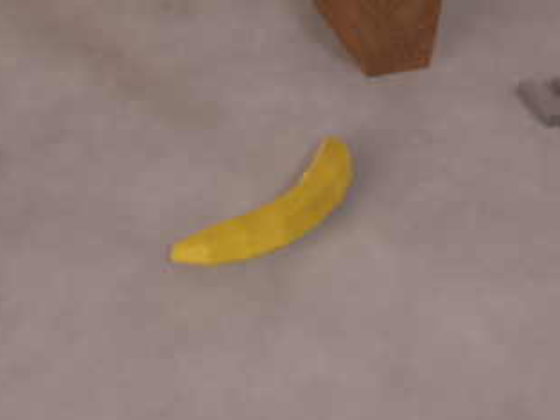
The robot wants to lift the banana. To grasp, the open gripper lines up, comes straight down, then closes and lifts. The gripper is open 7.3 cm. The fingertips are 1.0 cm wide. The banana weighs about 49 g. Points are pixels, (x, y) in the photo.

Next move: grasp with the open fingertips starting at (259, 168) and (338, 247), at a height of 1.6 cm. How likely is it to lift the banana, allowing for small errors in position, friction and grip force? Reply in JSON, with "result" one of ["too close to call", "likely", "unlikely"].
{"result": "too close to call"}
